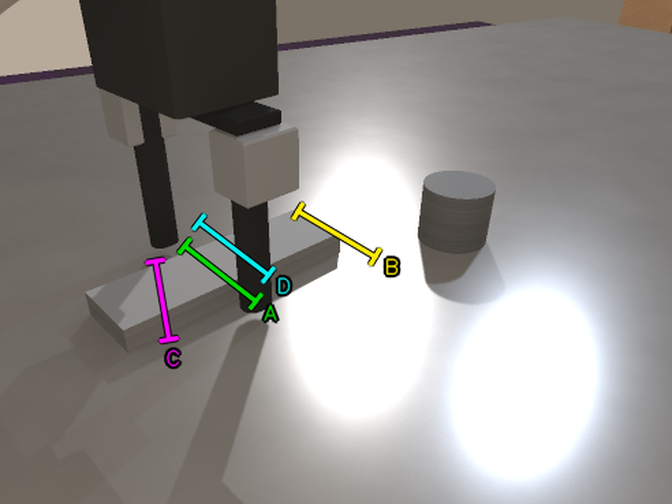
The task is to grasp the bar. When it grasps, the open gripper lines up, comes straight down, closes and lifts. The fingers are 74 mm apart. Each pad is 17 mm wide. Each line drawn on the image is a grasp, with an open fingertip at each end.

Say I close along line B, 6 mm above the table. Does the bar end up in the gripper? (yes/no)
no
